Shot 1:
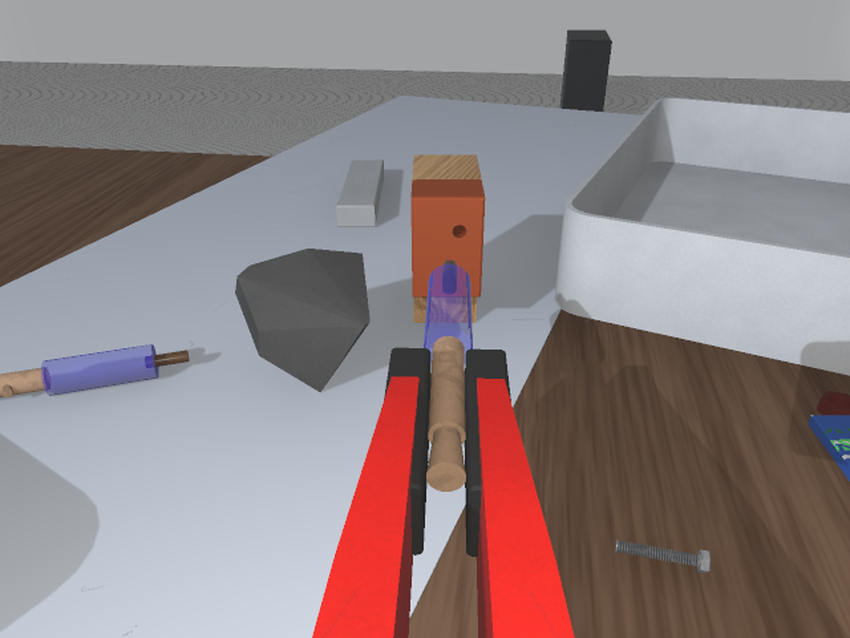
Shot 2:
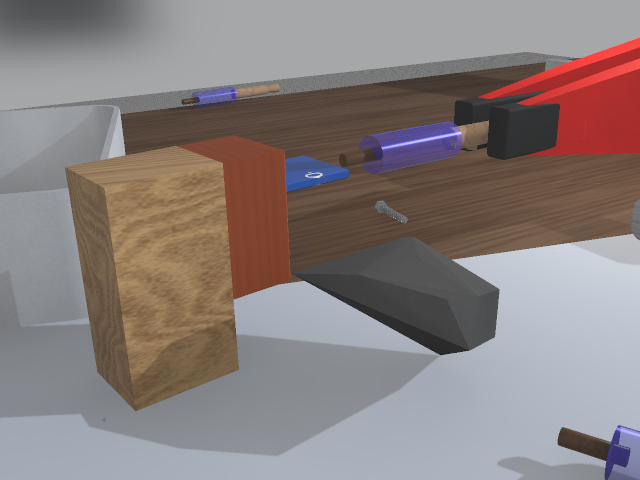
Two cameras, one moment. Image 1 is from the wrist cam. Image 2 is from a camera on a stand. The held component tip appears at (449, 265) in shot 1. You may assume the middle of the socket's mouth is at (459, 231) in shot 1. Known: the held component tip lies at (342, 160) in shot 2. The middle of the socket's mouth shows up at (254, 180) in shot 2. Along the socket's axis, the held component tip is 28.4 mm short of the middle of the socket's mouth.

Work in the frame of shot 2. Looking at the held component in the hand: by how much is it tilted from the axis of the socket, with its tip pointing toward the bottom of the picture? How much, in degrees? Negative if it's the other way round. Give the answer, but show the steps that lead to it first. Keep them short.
Tip at (342, 160)
50 mm back along its center line: (461, 137)
If it were straight, that would be at (458, 133)
The difference has a component of 4.2 px toward the bottom of the picture
At about 3.02 px/mm, that's 4.2 / 3.02 = 1.4 mm
Its tail end leans asin(1.4 / 50) = 2° that way, so its tip points toward the top of the picture
So: -2
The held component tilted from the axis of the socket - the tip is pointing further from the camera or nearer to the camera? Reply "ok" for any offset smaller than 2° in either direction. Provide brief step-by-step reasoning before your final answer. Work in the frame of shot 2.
Tip at (342, 160)
50 mm back along its center line: (461, 137)
If it were straight, that would be at (458, 133)
The difference has a component of 2.8 px nearer to the camera
At about 2.25 px/mm, that's 2.8 / 2.25 = 1.2 mm
Its tail end leans asin(1.2 / 50) = 1° that way, so its tip points further from the camera
So: ok
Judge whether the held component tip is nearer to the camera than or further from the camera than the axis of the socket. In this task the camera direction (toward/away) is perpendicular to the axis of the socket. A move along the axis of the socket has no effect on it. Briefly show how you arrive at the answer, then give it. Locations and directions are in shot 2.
Shot 2: tip at (342, 160), socket at (254, 180)
Shot 1: tip at (449, 265), socket at (459, 231)
Let g be the gap along the axis, d the offset away from shot 2's camera, and s the offset downward in shot 2
s ≈ 0.2 mm
In shot 2 it looks 26.5 mm out along the axis: 0.86 g - 0.51 d = 26.5
In shot 1 it looks -3.8 mm across the axis (right is positive): 0.9 d - 0.43 s = -3.8
Solving: g = 28.4 mm, d = -4.1 mm
So: Nearer
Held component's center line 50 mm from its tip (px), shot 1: (448, 363)
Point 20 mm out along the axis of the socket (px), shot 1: (462, 257)
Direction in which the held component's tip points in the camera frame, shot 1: [0.04, -0.52, 0.85]
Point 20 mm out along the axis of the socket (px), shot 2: (312, 167)
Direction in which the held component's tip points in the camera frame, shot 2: [-0.81, 0.22, -0.55]
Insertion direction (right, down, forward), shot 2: [-0.79, 0.24, -0.57]
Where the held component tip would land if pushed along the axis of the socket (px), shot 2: (262, 179)
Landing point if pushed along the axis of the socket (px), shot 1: (447, 228)
